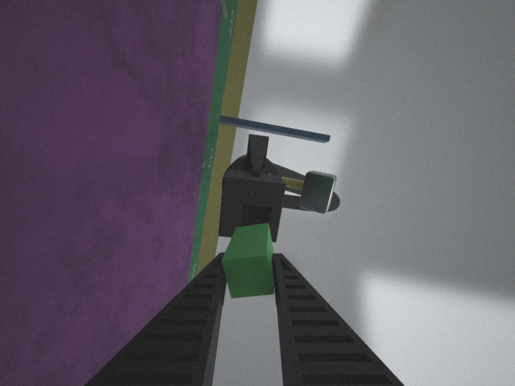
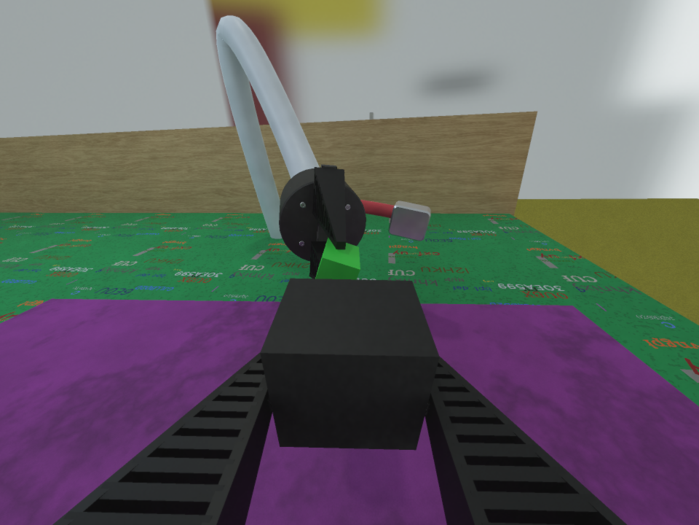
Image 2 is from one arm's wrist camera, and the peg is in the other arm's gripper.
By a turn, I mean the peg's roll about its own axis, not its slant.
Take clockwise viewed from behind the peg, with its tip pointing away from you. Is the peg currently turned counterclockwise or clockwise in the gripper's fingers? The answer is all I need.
counterclockwise
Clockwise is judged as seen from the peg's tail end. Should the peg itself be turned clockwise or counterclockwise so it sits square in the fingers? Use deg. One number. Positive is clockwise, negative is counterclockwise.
+12
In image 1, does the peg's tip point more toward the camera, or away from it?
away
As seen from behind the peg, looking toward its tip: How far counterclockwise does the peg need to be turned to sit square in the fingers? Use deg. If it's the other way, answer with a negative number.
-12
